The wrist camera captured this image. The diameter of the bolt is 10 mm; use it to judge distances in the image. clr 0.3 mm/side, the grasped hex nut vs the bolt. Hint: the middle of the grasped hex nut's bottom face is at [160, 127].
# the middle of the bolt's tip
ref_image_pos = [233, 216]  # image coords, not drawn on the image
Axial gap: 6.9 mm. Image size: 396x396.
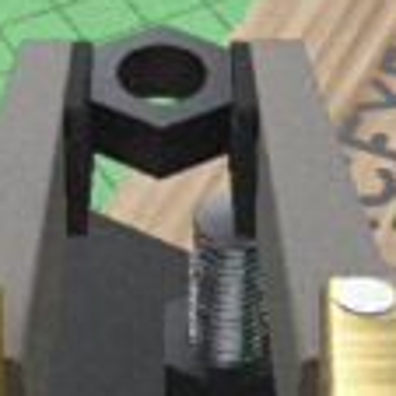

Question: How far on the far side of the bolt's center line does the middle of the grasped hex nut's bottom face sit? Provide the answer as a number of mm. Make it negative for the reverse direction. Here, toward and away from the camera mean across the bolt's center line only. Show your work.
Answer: Leading end at [160, 127], bolt at [233, 216]
Gap along the axis ≈ 6.9 mm
Pushed straight on, it lands at [160, 169]
Its miss has a component of 45.0 px farther from the camera
Scale that way ≈ 5.97 px/mm
Offset = 45.0 / 5.97 = 7.5 mm
So: 7.5

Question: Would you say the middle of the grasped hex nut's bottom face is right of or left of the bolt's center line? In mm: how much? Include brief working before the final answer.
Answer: Leading end at [160, 127], bolt at [233, 216]
Gap along the axis ≈ 6.9 mm
Pushed straight on, it lands at [160, 169]
Its miss has a component of 74.3 px left
Scale that way ≈ 8.35 px/mm
Offset = 74.3 / 8.35 = 8.9 mm
So: 8.9 mm left

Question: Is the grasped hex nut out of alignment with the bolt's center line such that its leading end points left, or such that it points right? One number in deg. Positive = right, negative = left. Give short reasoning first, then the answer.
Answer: Leading end at [160, 127]
10 mm back along its center line: [162, 62]
If it were straight, that would be at [160, 62]
The difference has a component of 1.6 px right
At about 8.78 px/mm, that's 1.6 / 8.78 = 0.2 mm
Its upper end leans asin(0.2 / 10) = 1° that way, so its leading end points left
So: -1

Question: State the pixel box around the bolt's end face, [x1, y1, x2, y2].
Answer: [193, 187, 274, 246]

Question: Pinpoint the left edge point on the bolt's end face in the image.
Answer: [193, 215]

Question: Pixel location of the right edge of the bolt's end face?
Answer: [274, 217]

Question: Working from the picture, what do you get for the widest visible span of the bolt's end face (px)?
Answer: 82

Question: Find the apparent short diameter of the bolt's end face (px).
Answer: 59

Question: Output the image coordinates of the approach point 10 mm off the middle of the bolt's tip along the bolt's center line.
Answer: [236, 154]

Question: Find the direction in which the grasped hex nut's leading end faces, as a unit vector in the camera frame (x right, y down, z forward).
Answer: [-0.02, 0.76, 0.64]
